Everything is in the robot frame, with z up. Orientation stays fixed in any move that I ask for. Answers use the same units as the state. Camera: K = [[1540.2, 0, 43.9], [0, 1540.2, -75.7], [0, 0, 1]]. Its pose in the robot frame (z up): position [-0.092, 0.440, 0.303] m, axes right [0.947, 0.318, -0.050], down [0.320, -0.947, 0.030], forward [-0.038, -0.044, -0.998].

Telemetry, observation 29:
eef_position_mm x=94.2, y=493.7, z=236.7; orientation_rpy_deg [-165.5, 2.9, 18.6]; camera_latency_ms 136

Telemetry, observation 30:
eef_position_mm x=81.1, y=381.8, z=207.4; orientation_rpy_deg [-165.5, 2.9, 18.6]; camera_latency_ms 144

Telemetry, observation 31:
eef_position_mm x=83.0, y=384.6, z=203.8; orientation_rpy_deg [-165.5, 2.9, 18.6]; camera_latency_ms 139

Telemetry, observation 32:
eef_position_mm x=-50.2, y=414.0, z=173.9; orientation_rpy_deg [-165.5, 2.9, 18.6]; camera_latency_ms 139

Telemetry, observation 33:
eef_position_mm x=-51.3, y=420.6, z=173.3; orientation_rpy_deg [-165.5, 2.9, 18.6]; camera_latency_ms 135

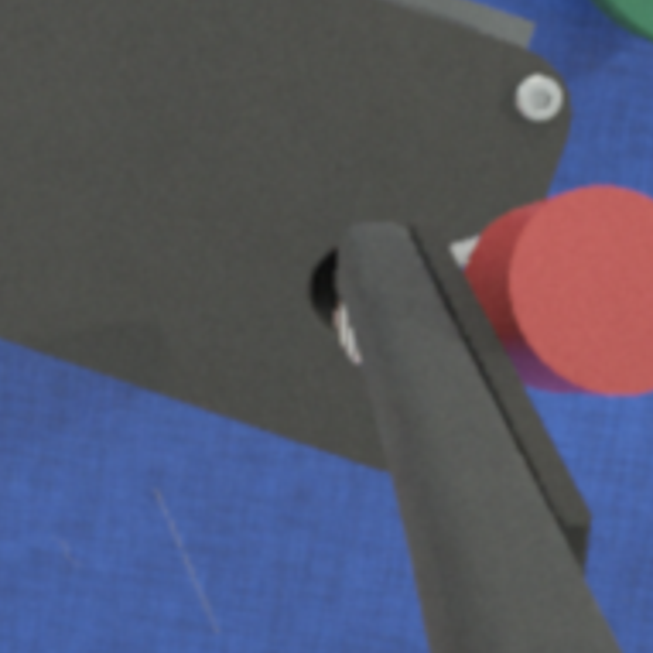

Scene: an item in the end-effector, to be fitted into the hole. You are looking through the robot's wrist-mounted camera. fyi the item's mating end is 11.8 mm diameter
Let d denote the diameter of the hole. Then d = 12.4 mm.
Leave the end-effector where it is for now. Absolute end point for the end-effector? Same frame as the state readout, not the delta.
x=-51.3, y=420.6, z=173.3
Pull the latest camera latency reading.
135 ms
